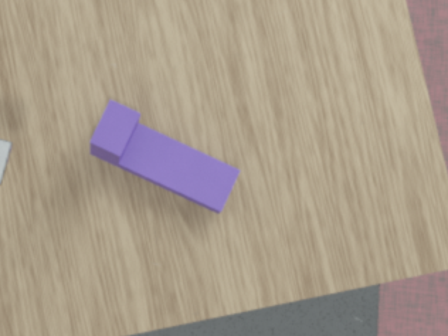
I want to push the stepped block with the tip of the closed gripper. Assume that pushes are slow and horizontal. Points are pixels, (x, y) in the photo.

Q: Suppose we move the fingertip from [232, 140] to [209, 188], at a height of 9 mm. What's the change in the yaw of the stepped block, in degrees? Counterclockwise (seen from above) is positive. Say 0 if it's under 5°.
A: -27
